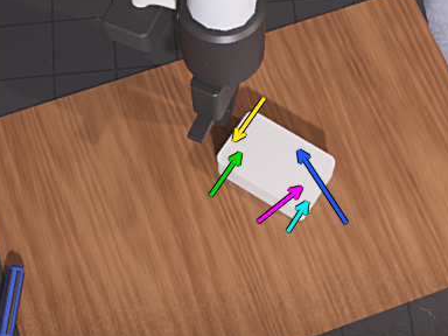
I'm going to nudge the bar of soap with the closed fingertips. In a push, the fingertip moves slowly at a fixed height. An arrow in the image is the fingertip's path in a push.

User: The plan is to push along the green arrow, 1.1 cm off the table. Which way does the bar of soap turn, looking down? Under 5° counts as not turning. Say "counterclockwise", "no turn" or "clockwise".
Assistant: clockwise

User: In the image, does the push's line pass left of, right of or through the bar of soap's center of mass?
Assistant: Left of it

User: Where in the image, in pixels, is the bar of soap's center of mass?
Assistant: (275, 165)

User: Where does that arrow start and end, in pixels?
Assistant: From (211, 194) to (239, 154)
